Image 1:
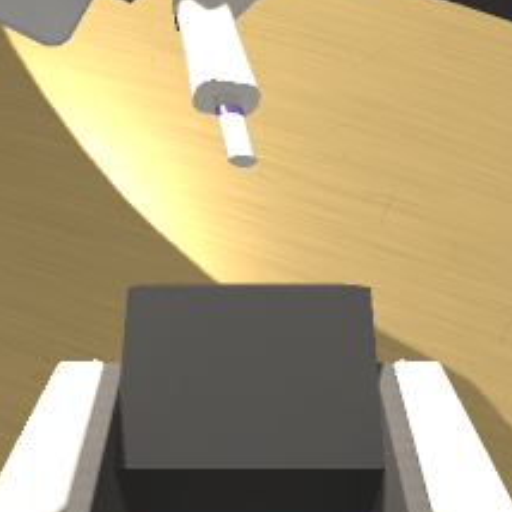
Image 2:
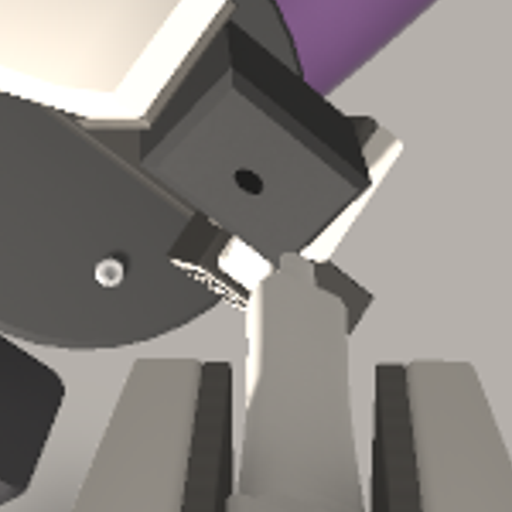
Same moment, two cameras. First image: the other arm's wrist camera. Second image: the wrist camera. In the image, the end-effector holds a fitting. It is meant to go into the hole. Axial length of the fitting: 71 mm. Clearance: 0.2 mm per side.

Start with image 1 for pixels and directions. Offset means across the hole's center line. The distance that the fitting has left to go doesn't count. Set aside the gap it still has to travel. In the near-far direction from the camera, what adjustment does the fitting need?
Move it nearer the camera.

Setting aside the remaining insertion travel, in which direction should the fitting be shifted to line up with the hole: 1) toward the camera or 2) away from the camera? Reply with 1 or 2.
1

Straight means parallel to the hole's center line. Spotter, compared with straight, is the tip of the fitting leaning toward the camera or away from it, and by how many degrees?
Toward the camera, 4°

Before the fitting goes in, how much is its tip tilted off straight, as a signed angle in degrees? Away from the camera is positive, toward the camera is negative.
-4°

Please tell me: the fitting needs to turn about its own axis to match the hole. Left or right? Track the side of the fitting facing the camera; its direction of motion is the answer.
Left

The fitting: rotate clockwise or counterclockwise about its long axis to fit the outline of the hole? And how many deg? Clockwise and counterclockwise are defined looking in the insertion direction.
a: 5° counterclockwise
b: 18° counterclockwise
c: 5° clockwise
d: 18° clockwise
d

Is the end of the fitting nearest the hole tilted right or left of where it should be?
right

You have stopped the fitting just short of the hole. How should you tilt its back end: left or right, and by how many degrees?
Right, 10°
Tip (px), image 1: (242, 161)
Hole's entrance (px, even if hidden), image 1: (243, 317)
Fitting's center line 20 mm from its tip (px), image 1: (217, 66)
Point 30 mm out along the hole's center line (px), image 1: (244, 112)
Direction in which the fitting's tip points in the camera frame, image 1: [0.17, 0.85, -0.50]
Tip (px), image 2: (296, 263)
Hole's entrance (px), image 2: (249, 181)
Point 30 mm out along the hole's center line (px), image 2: (267, 316)
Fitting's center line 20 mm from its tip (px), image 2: (298, 344)
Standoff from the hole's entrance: 26.5 mm
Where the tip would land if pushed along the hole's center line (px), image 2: (276, 151)
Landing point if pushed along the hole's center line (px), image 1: (241, 343)
